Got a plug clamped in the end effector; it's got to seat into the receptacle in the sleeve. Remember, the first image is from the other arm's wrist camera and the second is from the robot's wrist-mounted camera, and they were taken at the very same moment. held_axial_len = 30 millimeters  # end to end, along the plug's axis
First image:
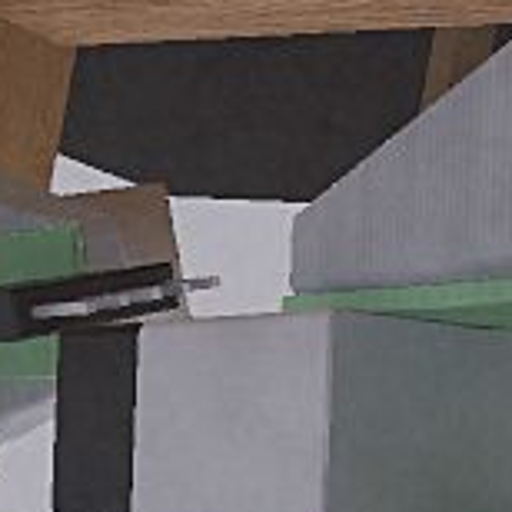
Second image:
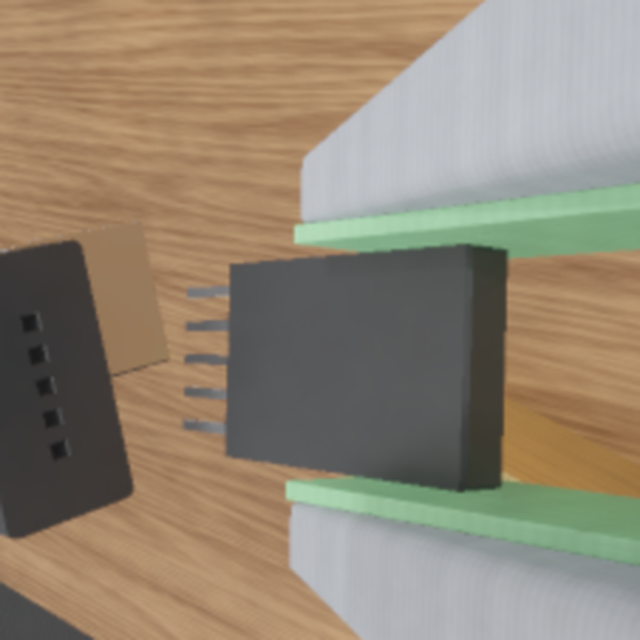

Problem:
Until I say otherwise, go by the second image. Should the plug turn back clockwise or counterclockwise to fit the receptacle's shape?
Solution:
counterclockwise
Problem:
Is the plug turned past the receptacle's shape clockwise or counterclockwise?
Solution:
clockwise
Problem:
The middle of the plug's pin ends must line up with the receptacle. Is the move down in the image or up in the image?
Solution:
down
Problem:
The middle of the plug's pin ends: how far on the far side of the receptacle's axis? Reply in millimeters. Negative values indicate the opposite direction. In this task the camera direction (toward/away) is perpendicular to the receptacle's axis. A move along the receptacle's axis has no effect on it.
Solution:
8.5
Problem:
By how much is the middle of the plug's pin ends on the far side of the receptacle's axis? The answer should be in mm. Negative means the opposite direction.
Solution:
8.5
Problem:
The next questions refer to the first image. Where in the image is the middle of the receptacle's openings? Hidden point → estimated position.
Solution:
[206, 428]
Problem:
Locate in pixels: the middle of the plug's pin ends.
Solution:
[156, 293]
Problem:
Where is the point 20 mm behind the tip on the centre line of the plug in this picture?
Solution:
[17, 308]
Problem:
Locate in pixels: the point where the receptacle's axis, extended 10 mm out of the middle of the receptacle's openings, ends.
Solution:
[122, 425]
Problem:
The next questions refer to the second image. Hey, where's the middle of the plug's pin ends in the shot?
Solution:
[188, 358]
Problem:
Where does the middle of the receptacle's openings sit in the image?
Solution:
[45, 387]
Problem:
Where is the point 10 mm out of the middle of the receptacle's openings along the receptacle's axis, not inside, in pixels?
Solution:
[110, 392]
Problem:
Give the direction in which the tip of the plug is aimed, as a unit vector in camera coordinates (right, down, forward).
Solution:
[-0.65, -0.01, 0.76]
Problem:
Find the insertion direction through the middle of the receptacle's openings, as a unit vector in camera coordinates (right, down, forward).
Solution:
[-0.65, -0.01, 0.76]
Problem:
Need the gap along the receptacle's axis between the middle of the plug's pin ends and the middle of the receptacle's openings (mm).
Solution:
6.7 mm
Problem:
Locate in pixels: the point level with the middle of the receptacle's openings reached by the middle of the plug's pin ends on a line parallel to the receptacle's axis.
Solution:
[144, 357]
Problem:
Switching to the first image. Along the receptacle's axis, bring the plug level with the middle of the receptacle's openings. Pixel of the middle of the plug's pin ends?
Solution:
[214, 287]
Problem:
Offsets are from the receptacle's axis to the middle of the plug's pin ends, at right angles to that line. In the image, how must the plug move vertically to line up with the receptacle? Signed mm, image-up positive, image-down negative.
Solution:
-8.9 mm
